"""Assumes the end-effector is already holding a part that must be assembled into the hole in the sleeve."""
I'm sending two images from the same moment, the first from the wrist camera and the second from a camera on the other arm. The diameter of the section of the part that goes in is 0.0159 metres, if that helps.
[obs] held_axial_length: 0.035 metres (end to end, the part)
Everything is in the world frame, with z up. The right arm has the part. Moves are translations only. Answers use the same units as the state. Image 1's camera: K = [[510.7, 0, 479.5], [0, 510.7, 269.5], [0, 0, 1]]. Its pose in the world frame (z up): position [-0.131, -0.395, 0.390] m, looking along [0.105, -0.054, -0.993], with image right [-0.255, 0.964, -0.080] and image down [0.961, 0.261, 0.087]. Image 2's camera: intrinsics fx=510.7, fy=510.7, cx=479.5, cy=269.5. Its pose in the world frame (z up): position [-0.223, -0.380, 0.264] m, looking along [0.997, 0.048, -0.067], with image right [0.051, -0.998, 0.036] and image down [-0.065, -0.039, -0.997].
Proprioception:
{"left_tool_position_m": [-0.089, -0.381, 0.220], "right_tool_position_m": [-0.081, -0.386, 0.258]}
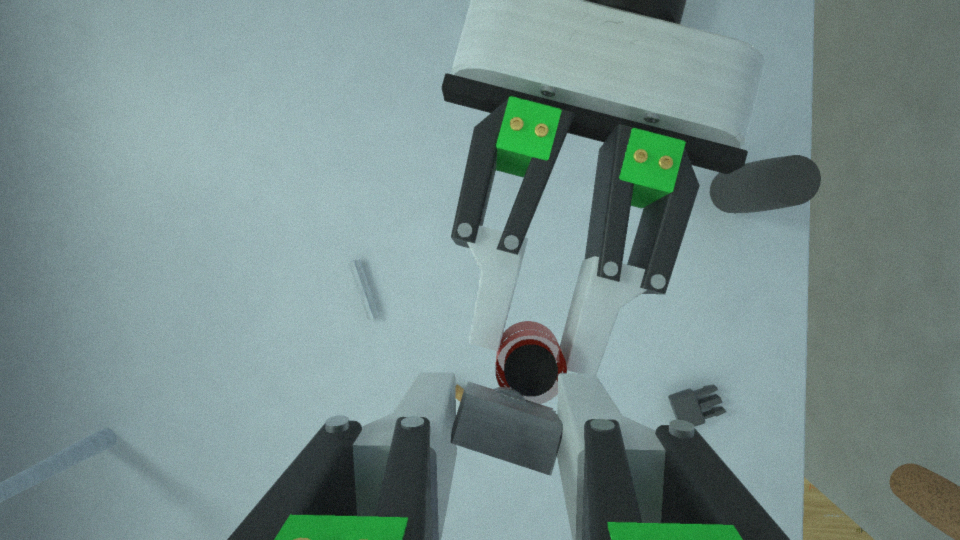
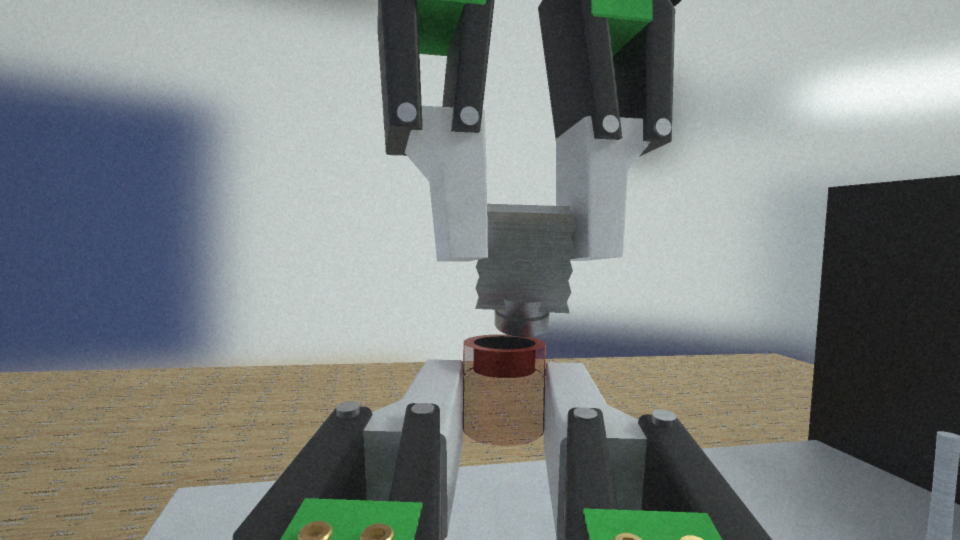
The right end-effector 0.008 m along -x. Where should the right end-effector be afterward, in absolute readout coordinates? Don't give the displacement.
[-0.089, -0.386, 0.258]
